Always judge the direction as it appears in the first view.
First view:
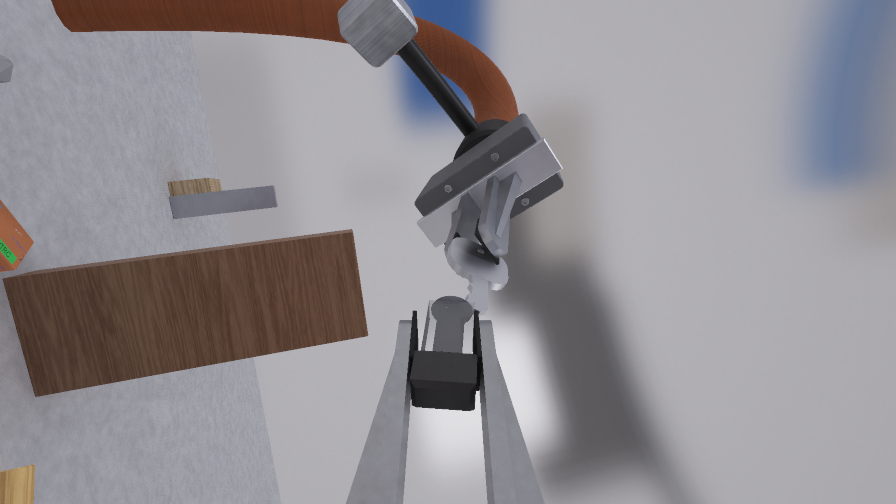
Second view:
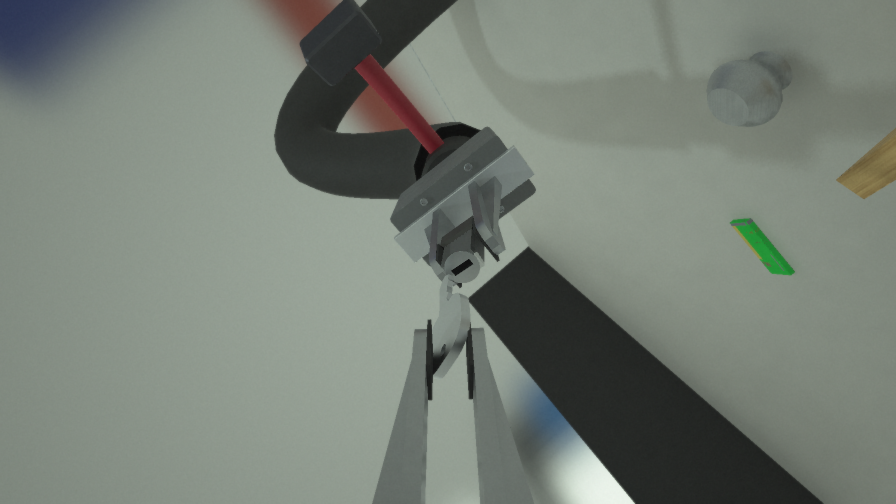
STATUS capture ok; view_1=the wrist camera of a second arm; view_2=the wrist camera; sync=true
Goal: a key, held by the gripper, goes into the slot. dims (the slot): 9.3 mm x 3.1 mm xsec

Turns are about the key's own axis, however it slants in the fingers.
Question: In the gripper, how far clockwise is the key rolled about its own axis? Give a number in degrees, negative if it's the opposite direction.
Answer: -27
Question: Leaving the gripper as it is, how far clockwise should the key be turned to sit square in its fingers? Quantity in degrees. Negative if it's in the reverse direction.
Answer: 27
